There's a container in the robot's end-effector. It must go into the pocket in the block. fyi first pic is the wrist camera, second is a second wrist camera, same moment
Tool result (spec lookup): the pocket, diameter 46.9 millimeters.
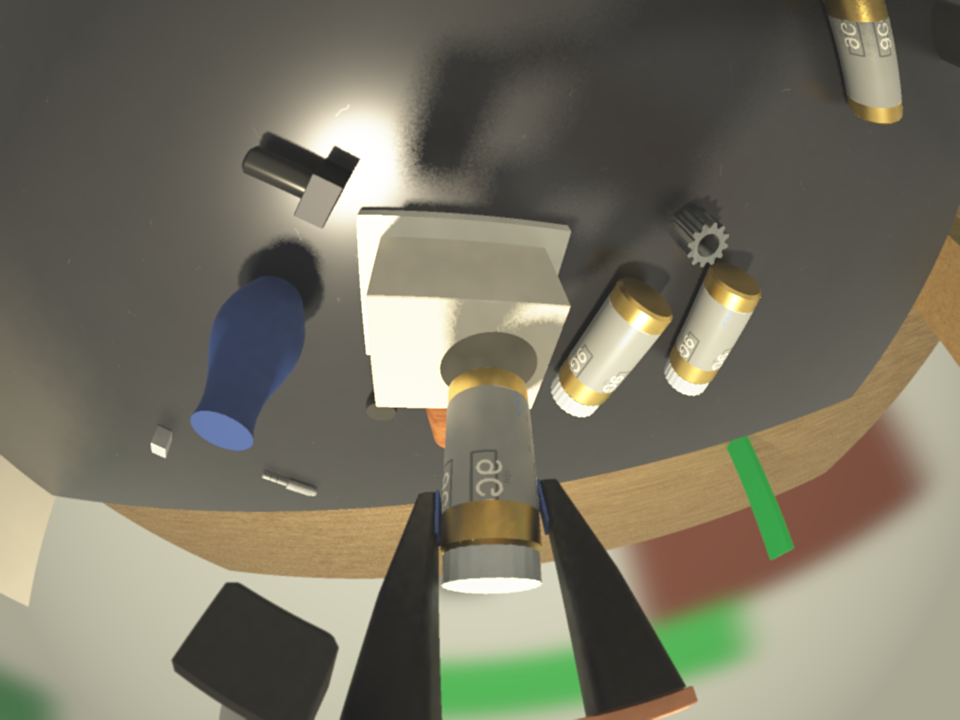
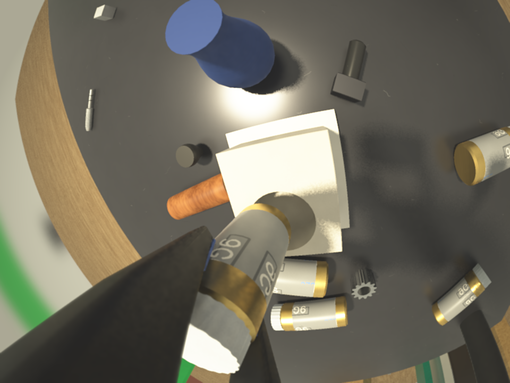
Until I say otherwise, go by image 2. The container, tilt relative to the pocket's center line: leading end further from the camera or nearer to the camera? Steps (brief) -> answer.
If it were straight, the container would be seen about 35° from end-on
It's seen about 31° from end-on
Its tail end leans 35 - 31 = 4° nearer to the camera, so its leading end points further from the camera
Final answer: Further

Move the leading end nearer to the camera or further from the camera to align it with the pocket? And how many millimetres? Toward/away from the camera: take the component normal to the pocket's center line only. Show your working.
Image 2: leading end at (263,229), pocket at (281,223)
Image 1: leading end at (487,390), pocket at (489,368)
Let g be the gap along the axis, d the offset away from image 2's camera, and s the offset to the right in image 2
s ≈ -10.2 mm
In image 2 it looks 7.4 mm out along the axis: 0.52 g + 0.85 d + 0.06 s = 7.4
In image 1 it looks 11.0 mm out along the axis: 0.75 g + 0.47 d - 0.47 s = 11.0
Solving: g = 3.8 mm, d = 7.1 mm
Final answer: Nearer, 7.1 mm
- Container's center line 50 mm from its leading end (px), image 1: (489,484)
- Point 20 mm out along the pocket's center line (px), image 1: (493,401)
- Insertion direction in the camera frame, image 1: [-0.08, -0.73, 0.68]
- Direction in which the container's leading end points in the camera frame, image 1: [0.00, -0.73, 0.68]
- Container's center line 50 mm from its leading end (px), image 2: (235,274)
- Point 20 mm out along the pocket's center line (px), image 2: (276,240)
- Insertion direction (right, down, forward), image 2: [0.28, -0.37, 0.89]
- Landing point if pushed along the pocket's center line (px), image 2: (264,226)
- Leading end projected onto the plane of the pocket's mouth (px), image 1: (486,384)
